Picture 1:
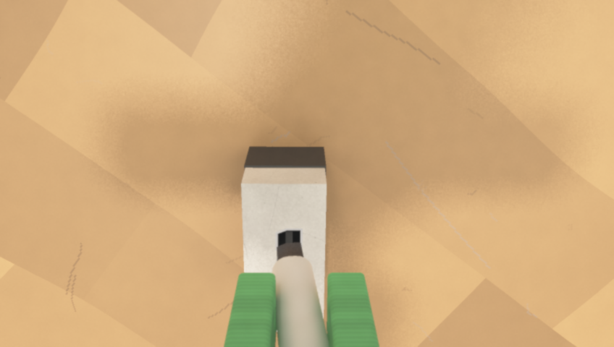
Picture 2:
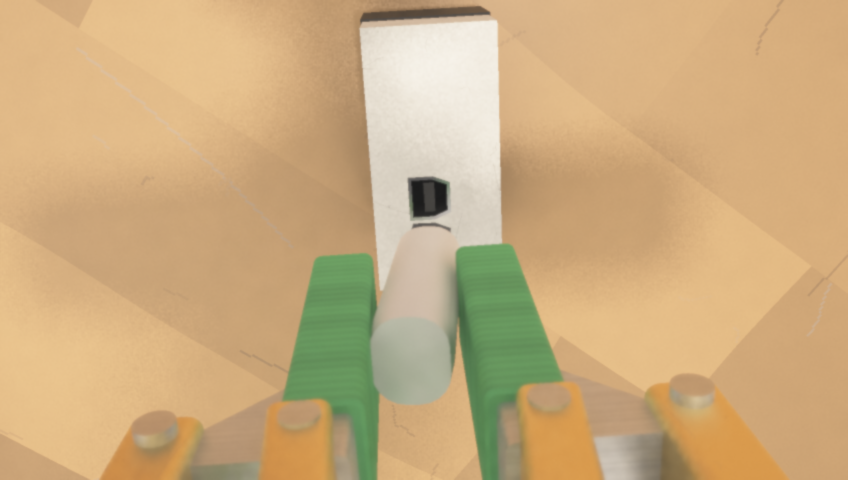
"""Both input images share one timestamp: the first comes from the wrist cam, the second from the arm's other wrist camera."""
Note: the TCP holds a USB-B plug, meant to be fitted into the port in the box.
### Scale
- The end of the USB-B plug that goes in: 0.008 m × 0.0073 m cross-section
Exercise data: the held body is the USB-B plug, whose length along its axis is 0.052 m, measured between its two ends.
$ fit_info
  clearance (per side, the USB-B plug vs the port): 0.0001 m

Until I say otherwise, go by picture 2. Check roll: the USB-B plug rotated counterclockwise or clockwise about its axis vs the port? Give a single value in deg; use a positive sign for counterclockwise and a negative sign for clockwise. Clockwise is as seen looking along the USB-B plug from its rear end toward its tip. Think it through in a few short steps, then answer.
Across its tip, its midline runs from (414, 242) to (451, 241)
Matched to the port, that would run from (414, 242) to (451, 241)
So it's rolled about 0°
Final answer: 0
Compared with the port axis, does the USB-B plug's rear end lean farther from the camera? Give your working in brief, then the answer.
If it were straight, the USB-B plug would be seen about 20° from end-on
It's seen about 18° from end-on
Its rear end leans 20 - 18 = 2° closer to the camera, so its tip points farther from the camera
Final answer: no
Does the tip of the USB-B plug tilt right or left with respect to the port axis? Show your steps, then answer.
Tip at (433, 242)
50 mm back along its center line: (412, 353)
If it were straight, that would be at (450, 366)
The difference has a component of 35.7 px left
At about 7.34 px/mm, that's 35.7 / 7.34 = 4.9 mm
Its rear end leans asin(4.9 / 50) = 6° that way, so its tip points right
Final answer: right
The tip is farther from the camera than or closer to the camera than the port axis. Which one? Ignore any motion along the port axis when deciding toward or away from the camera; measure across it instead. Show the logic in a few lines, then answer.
Picture 2: tip at (433, 242), port at (429, 198)
Picture 1: tip at (288, 254), port at (289, 241)
Let g be the gap along the axis, d the offset away from picture 2's camera, and s the offset to the right in picture 2
s ≈ -0.6 mm
In picture 2 it looks 8.5 mm out along the axis: 0.29 g + 0.96 d + 0.01 s = 8.5
In picture 1 it looks 3.8 mm out along the axis: 0.46 g - 0.88 d + 0.11 s = 3.8
Solving: g = 16.1 mm, d = 4.0 mm
Final answer: farther
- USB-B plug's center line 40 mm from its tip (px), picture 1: (302, 340)
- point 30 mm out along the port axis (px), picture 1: (286, 290)
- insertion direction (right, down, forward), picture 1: [-0.01, -0.35, 0.94]
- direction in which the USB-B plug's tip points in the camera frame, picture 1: [-0.11, -0.39, 0.91]
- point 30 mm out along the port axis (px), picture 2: (436, 247)
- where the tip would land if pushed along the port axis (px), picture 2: (429, 216)
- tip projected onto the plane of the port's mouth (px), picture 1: (289, 230)
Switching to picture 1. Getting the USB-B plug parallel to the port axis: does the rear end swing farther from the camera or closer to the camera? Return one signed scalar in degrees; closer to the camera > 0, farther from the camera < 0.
2
